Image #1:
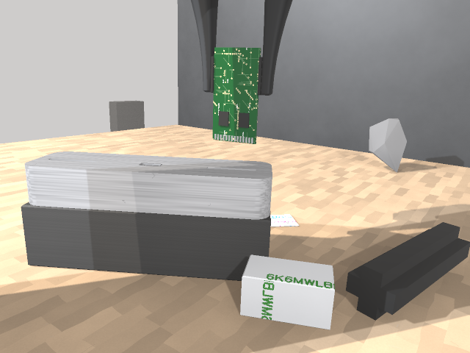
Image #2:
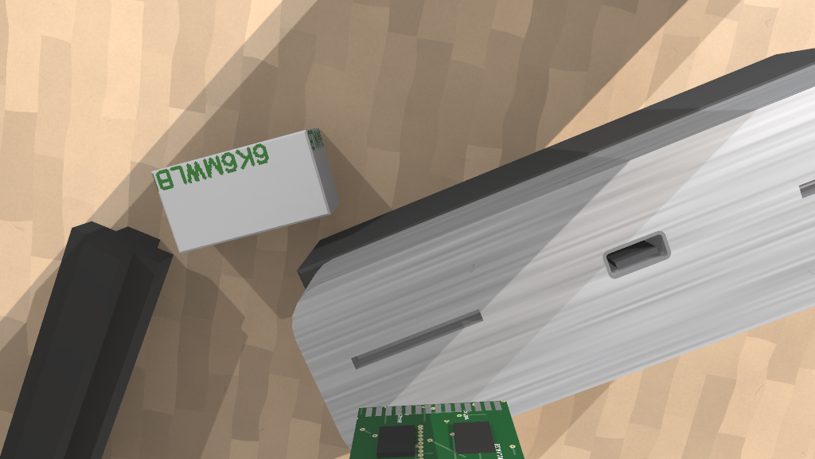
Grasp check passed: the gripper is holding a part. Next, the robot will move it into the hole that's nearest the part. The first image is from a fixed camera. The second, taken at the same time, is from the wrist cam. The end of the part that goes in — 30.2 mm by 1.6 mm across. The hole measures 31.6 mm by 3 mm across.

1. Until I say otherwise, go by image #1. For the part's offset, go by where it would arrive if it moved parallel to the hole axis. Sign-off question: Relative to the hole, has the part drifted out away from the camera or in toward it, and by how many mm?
Out away from the camera, 9 mm

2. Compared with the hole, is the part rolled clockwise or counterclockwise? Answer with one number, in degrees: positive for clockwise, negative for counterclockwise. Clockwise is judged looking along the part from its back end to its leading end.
19

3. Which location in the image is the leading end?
(233, 141)

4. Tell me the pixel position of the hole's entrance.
(231, 168)

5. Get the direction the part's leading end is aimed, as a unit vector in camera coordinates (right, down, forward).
[-0.04, 0.96, 0.26]

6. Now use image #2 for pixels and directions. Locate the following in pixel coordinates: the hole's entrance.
(416, 339)

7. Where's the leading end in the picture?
(432, 407)

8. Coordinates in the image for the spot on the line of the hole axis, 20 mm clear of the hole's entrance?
(416, 377)

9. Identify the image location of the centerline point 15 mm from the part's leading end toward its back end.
(434, 446)

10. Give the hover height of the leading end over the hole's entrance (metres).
0.016 m

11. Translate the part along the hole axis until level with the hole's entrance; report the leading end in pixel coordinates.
(430, 374)

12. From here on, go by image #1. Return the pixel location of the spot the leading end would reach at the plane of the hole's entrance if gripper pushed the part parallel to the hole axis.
(233, 165)

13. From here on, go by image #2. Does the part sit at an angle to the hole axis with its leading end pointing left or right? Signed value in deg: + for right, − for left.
0
